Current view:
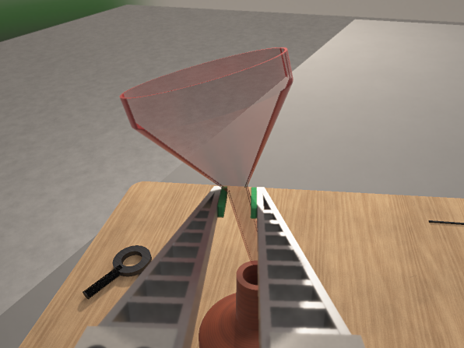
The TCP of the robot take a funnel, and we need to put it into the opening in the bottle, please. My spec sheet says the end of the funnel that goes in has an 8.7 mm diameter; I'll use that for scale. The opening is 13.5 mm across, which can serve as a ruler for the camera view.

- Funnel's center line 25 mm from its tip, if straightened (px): [260, 212]
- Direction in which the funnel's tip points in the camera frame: [0.25, 0.87, 0.43]
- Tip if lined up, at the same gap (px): [258, 256]
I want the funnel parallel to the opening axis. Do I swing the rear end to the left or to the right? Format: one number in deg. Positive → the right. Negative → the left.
+16
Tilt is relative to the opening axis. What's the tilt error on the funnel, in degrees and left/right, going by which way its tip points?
16° right
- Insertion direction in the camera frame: [-0.02, 0.85, 0.52]
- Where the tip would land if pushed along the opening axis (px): [257, 277]
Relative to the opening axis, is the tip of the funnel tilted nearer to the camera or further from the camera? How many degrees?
5° nearer
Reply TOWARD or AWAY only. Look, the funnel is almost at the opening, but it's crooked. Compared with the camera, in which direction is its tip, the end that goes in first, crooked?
TOWARD
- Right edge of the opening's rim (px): [272, 275]
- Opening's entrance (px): [257, 274]
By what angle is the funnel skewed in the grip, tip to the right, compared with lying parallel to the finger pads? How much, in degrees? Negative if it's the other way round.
+16
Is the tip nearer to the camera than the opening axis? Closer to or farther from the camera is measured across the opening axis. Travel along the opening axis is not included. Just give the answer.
Yes
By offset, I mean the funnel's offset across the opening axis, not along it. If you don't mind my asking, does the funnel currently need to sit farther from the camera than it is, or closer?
farther
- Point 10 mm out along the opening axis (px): [258, 257]
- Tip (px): [258, 260]
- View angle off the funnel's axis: 55°
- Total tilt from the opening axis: 16°
